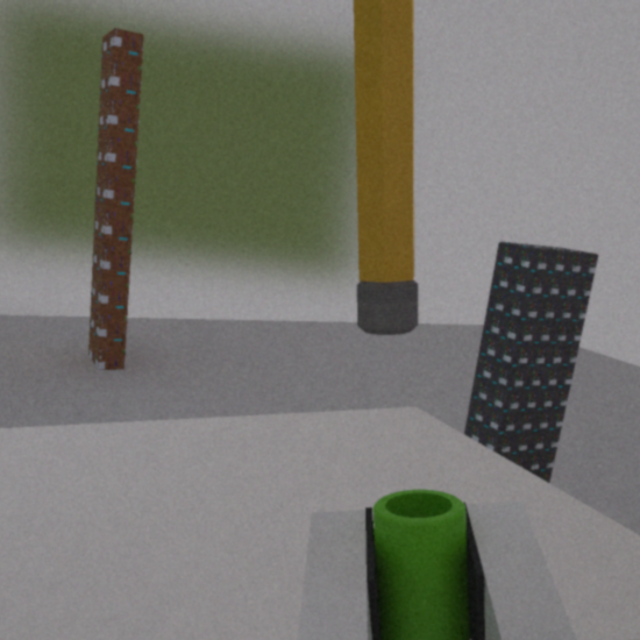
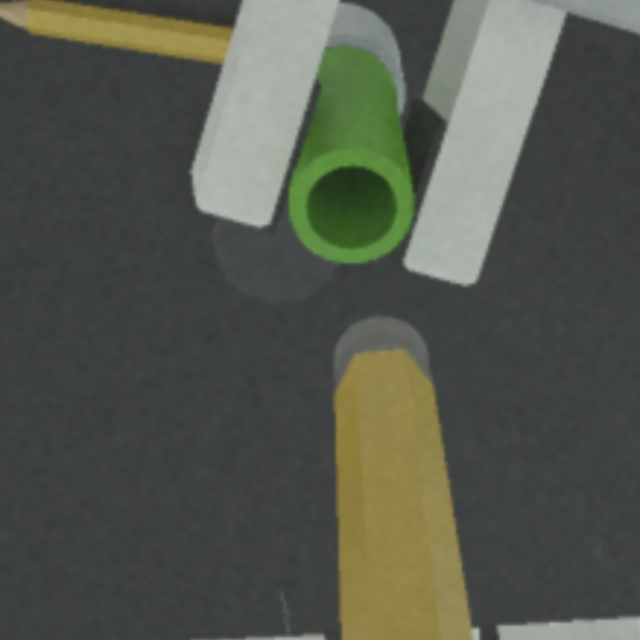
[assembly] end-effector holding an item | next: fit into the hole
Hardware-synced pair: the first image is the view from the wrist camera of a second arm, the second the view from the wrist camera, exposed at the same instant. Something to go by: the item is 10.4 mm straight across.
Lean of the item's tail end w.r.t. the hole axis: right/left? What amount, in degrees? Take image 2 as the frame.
0°

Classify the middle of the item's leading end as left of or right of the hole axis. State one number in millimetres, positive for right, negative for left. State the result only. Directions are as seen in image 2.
+1.8

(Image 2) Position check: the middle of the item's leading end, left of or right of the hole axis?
right

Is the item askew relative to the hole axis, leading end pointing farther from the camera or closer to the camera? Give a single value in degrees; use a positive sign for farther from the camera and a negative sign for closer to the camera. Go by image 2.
+5

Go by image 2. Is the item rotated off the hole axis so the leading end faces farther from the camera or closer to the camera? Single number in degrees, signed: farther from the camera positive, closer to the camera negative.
+5

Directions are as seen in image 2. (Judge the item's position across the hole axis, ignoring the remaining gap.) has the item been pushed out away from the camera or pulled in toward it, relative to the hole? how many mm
pushed out away from the camera, 5.2 mm

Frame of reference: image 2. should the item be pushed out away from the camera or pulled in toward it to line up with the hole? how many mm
pulled in toward the camera, 5.2 mm
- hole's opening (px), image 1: [418, 504]
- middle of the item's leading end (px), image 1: [387, 330]
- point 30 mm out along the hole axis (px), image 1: [411, 332]
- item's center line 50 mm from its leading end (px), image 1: [384, 16]
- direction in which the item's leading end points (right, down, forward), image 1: [0.03, 0.98, 0.22]
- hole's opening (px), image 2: [351, 207]
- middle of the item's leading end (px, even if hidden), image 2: [380, 356]
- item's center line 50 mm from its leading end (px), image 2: [403, 599]
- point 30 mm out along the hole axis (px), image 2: [360, 315]
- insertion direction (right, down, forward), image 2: [0.04, -0.38, 0.92]
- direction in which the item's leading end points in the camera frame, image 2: [0.05, -0.31, 0.95]
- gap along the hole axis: 30.0 mm
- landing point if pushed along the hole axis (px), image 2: [369, 244]
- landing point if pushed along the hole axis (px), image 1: [396, 496]

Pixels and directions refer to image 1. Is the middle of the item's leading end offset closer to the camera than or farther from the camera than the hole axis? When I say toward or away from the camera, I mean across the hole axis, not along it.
farther

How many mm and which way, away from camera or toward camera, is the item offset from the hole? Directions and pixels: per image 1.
3.9 mm away from the camera.
